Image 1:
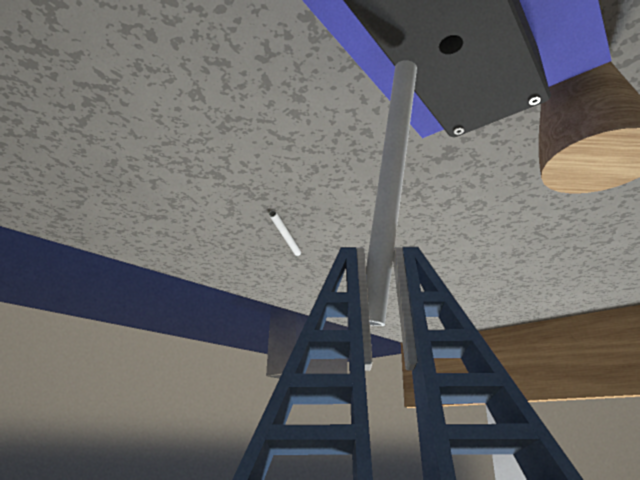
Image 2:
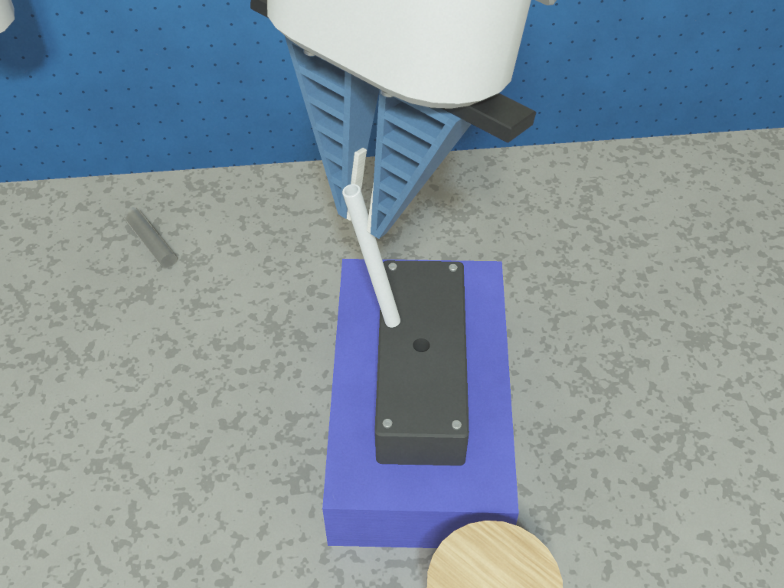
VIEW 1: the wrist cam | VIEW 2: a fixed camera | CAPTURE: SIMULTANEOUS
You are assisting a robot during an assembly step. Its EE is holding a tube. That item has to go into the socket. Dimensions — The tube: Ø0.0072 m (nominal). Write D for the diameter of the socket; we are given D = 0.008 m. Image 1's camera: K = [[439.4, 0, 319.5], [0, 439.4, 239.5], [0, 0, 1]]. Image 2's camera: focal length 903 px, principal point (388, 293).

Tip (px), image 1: (405, 68)
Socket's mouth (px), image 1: (450, 44)
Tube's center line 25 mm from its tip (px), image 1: (397, 132)
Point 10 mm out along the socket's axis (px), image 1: (454, 66)
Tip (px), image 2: (392, 321)
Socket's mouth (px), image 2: (421, 345)
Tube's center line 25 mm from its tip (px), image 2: (382, 287)
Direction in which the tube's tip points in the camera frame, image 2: [0.19, 0.62, 0.76]
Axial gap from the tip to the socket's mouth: 8.4 mm
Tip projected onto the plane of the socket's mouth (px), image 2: (392, 331)
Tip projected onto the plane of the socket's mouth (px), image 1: (404, 50)

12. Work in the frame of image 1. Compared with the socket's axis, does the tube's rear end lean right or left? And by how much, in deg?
10 degrees left

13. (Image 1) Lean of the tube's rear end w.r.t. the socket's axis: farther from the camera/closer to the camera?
Farther

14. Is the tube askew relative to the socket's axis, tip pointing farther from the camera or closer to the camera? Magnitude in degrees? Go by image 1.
4 degrees closer

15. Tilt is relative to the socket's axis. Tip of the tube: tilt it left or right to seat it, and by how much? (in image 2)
Left by 11°

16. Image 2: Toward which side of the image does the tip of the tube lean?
Right

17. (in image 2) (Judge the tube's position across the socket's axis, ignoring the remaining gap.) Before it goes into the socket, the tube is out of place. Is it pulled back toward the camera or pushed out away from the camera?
Pushed out

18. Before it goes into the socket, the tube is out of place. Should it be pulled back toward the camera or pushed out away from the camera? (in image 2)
Pulled back
